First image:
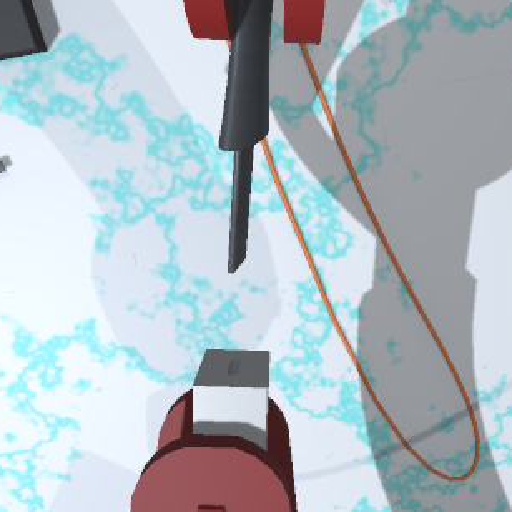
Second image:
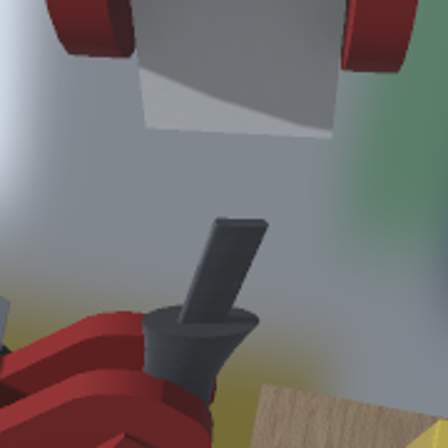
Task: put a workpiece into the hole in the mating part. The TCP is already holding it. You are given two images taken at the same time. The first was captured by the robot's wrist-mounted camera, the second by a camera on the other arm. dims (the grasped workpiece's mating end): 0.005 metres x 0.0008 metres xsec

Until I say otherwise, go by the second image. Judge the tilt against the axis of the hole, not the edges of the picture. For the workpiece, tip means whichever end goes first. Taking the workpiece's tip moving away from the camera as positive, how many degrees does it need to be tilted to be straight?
5°

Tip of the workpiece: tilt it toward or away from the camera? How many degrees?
Away, 5°

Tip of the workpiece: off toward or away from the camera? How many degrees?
Toward, 5°

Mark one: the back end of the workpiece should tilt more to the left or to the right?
right

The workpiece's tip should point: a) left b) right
a

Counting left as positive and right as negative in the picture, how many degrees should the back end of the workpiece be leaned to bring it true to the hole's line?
-15°
